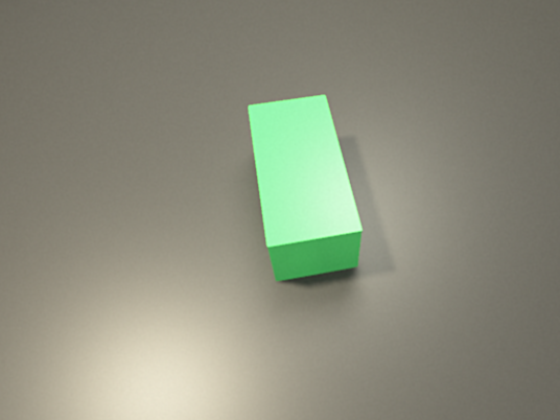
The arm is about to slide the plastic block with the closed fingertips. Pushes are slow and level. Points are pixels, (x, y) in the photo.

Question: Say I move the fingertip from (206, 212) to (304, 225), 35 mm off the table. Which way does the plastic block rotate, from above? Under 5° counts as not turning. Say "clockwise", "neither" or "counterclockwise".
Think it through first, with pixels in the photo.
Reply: In the photo, it goes mostly right.
The center of mass is at (301, 183). Projected to the push's height, it's at (300, 176).
The push's line passes below the center of mass.
Pushing right, below the center of mass, turns it counterclockwise.
Answer: counterclockwise
